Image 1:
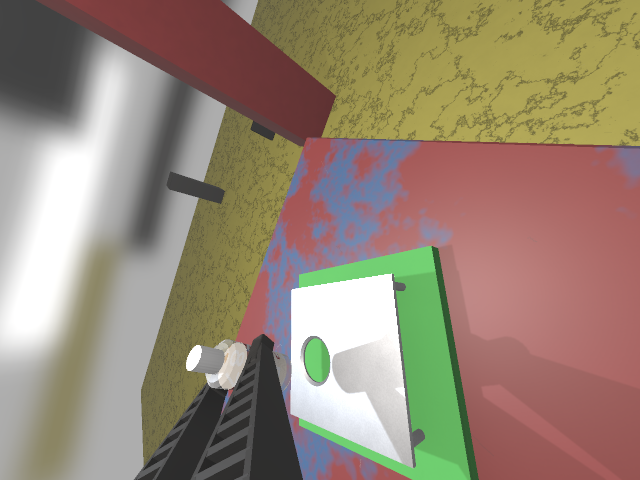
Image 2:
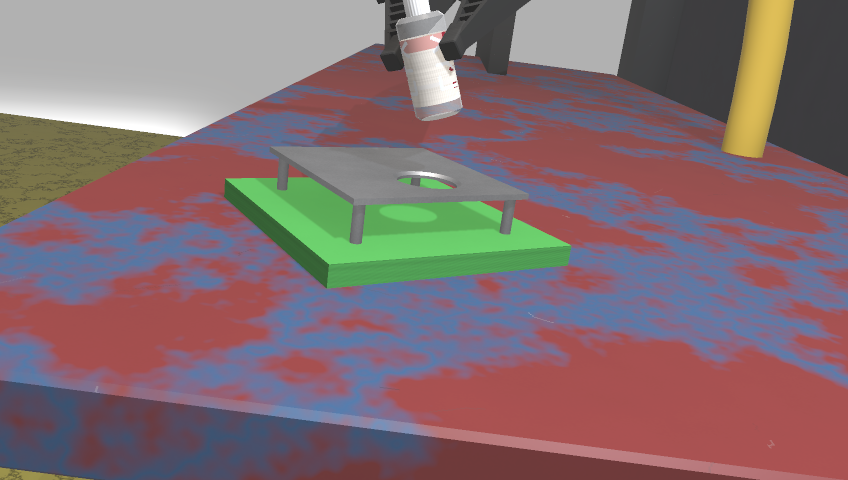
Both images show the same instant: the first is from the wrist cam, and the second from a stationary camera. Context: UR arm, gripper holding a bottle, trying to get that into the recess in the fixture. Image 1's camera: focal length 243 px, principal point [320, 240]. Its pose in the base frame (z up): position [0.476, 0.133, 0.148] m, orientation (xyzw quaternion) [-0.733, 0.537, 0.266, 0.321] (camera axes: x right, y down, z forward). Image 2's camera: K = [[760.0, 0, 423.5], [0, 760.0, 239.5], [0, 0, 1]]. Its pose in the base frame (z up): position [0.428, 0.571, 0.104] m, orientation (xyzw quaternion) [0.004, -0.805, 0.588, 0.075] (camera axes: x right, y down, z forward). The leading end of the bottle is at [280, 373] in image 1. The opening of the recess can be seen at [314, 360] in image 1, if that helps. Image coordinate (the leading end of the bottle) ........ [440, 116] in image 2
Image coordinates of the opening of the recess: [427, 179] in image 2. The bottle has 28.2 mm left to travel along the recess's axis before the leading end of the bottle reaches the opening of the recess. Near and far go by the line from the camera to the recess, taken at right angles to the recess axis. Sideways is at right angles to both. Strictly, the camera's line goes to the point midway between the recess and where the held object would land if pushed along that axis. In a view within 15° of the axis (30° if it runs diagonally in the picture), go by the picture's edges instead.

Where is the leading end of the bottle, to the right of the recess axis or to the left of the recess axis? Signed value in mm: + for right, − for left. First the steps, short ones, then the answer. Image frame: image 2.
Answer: Leading end at [440, 116], recess at [427, 179]
Gap along the axis ≈ 28.2 mm
Pushed straight in, it lands at [431, 178]
Its miss has a component of 4.4 px right
Scale that way ≈ 2.24 px/mm
Offset = 4.4 / 2.24 = 2.0 mm
Answer: 2.0
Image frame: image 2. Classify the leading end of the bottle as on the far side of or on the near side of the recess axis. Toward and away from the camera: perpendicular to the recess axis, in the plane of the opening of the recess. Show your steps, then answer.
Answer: Image 2: leading end at [440, 116], recess at [427, 179]
Image 1: leading end at [280, 373], recess at [314, 360]
Let g be the gap along the axis, d the offset away from image 2's camera, and s the offset to the right in image 2
s ≈ 1.9 mm
In image 2 it looks 28.3 mm out along the axis: 0.98 g + 0.22 d = 28.3
In image 1 it looks 3.9 mm across the axis (down is positive): 0.71 d + 0.71 s = 3.9
Solving: g = 28.1 mm, d = 3.6 mm
Answer: far side
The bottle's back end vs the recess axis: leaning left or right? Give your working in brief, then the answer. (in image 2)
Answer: Leading end at [440, 116]
30 mm back along its center line: [425, 47]
If it were straight, that would be at [449, 46]
The difference has a component of 23.5 px left
At about 2.34 px/mm, that's 23.5 / 2.34 = 10.0 mm
Its back end leans asin(10.0 / 30) = 19° that way, so its leading end points right
Answer: left
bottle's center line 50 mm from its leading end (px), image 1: [205, 359]
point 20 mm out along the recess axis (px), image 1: [290, 364]
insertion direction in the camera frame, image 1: [0.73, 0.18, 0.65]
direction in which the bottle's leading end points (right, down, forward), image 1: [0.58, 0.49, 0.65]
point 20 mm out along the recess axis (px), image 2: [433, 135]
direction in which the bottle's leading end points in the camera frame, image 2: [0.21, 0.93, 0.29]
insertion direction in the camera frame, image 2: [-0.12, 0.95, 0.30]
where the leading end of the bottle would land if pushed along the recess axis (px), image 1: [316, 366]
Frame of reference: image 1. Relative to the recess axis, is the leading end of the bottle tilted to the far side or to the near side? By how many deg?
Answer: far side, 14°
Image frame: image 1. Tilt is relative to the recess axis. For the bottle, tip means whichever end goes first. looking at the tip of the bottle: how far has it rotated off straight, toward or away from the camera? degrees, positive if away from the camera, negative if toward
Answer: +14°
